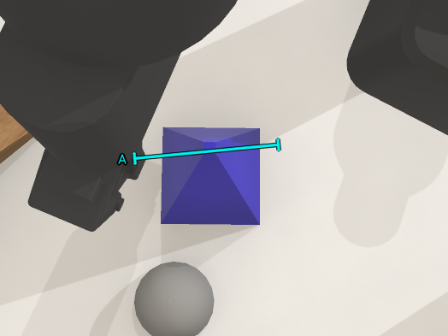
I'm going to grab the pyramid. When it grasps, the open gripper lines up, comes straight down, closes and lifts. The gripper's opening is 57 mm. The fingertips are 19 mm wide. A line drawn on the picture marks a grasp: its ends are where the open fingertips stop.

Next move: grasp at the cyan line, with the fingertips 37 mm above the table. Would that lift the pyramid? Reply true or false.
true
